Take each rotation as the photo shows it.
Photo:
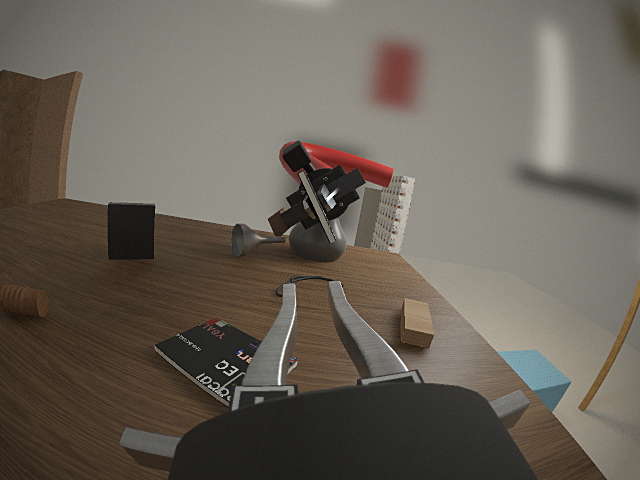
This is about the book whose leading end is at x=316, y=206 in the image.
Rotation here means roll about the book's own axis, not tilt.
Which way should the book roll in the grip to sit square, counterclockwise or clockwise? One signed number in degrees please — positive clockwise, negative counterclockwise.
-6
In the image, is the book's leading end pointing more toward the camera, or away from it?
Toward
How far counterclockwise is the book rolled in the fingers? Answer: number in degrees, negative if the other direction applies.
-6
